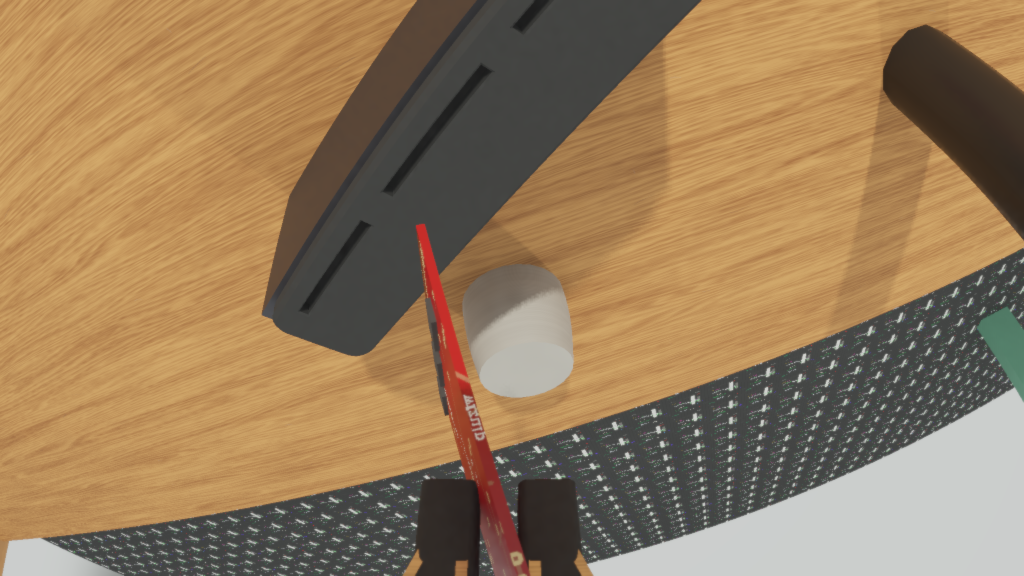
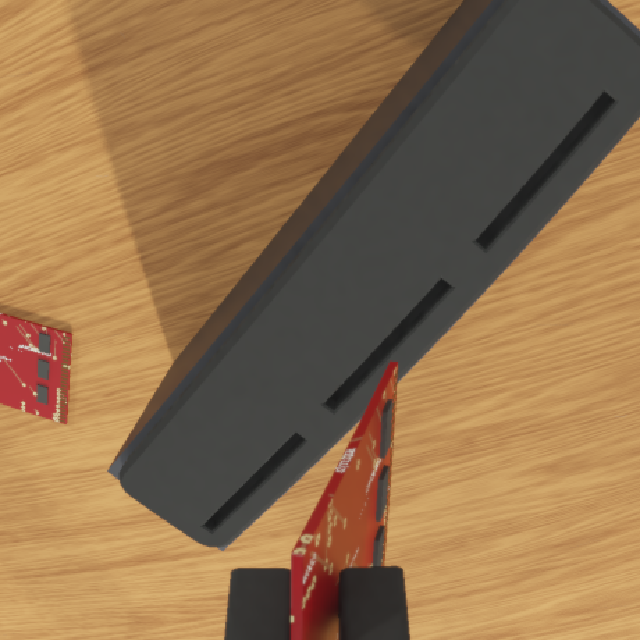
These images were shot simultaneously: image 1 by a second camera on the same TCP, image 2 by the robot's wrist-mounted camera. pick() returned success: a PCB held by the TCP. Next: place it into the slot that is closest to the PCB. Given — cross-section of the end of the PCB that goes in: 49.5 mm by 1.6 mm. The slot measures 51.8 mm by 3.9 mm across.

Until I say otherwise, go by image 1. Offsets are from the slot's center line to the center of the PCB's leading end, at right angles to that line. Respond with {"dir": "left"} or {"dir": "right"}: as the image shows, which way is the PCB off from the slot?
{"dir": "left"}
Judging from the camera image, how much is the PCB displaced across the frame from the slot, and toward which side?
3 mm toward the left
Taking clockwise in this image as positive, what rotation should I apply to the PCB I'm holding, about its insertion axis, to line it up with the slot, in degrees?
+38.1°
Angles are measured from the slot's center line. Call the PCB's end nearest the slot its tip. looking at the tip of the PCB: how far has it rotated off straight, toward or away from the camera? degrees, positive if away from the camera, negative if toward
-4.8°
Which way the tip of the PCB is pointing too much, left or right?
It points too much to the left.
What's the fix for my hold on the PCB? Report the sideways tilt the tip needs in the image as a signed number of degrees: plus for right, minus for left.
9.0°
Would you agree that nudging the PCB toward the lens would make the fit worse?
No
